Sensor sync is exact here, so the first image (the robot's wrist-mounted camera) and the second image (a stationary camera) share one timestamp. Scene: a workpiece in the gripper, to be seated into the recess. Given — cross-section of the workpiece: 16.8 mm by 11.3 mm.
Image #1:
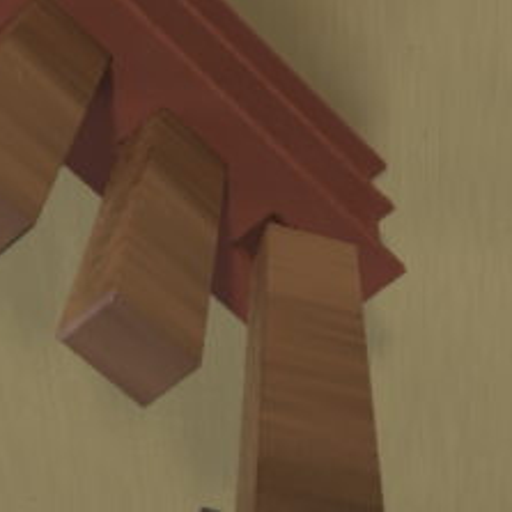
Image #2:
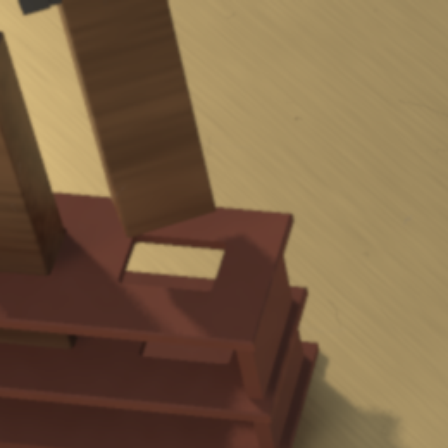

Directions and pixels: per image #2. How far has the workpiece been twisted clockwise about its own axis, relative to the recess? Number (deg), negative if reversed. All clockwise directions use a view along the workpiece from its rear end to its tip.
-30
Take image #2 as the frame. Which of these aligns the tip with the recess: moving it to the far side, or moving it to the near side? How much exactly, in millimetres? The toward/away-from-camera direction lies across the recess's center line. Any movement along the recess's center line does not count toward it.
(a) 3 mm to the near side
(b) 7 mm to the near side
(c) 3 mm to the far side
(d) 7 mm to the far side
b
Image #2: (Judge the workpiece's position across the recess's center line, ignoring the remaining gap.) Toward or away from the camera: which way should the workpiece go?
Toward the camera
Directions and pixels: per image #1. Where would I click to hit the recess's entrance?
(283, 255)
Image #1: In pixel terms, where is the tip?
(303, 256)
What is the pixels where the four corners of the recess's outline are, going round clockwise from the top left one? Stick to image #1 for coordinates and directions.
(229, 245), (276, 209), (337, 266), (290, 300)
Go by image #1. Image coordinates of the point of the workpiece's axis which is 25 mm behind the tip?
(305, 359)
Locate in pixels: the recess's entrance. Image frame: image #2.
(172, 262)
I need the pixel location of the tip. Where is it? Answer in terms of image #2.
(164, 206)
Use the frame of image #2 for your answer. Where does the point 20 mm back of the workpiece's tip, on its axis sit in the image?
(144, 127)
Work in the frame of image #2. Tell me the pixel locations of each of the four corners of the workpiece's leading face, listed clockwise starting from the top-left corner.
(115, 200), (197, 176), (213, 213), (130, 238)
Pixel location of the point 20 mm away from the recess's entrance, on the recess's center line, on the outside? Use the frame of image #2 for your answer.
(152, 185)
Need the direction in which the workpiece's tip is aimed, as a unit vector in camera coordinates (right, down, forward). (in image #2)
[0.01, 0.59, 0.81]
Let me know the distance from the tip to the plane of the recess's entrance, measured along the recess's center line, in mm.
7 mm
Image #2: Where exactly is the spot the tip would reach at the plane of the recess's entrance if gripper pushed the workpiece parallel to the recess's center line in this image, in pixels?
(171, 235)
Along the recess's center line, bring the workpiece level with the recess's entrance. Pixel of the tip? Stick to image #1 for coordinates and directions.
(303, 230)
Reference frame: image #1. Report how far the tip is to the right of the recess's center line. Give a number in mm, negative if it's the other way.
4
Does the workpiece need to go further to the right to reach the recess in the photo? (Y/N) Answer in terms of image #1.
N
